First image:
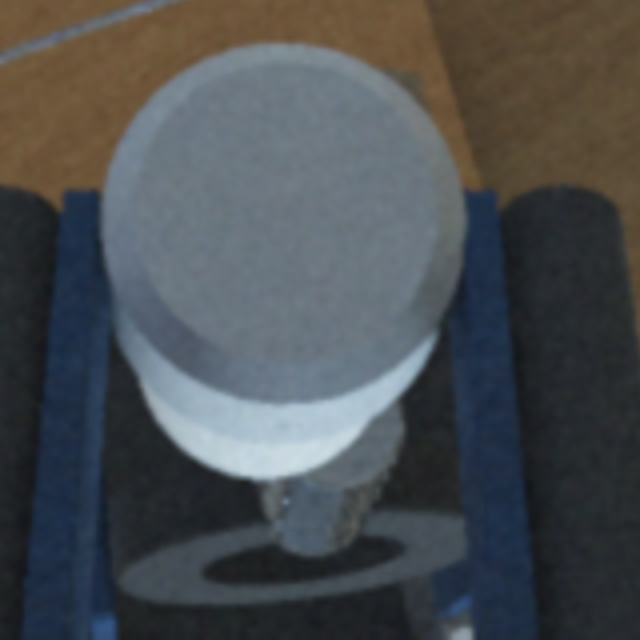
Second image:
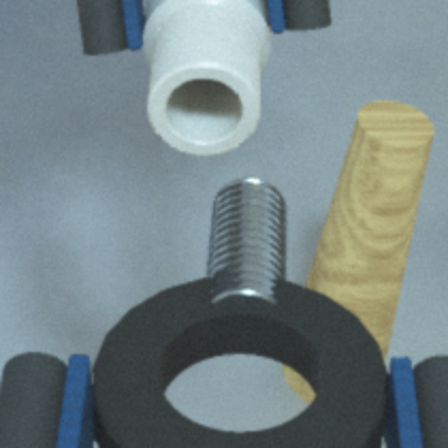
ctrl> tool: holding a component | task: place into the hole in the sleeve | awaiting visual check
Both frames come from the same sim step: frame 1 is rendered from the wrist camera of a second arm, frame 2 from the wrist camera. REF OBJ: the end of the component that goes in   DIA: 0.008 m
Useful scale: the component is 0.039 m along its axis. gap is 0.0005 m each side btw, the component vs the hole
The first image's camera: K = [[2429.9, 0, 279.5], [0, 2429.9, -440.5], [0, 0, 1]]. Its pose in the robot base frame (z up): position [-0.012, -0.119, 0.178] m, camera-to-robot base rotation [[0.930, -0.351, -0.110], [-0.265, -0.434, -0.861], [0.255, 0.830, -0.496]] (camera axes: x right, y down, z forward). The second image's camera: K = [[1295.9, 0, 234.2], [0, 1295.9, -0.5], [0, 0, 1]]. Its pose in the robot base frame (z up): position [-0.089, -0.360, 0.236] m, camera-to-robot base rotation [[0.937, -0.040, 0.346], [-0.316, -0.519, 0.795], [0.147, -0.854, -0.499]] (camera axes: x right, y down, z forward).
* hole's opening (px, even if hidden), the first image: (262, 346)
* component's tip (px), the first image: (338, 418)
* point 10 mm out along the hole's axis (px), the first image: (255, 392)
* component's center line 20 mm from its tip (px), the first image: (307, 501)
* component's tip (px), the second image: (249, 207)
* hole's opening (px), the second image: (203, 111)
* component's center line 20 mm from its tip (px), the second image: (242, 340)
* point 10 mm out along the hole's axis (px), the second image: (201, 164)
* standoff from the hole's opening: 17.6 mm
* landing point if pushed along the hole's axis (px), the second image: (248, 110)
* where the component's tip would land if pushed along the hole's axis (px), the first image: (361, 340)
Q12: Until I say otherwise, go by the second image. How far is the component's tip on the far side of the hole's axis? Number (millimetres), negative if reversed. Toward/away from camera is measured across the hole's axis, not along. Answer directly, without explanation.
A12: -0.3
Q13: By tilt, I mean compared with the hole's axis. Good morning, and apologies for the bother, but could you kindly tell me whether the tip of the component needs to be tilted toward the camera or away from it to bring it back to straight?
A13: Toward
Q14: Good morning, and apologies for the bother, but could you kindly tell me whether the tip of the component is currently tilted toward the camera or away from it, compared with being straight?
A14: Away
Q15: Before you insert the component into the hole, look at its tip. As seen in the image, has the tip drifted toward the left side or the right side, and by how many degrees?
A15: The right side, 2 degrees
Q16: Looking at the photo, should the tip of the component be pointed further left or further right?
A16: It should be pointed further left.
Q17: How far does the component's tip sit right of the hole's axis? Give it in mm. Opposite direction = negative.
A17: 5.2
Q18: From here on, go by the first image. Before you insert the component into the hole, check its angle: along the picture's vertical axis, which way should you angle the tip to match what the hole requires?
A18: Down
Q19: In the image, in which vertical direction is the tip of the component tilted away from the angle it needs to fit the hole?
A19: Up
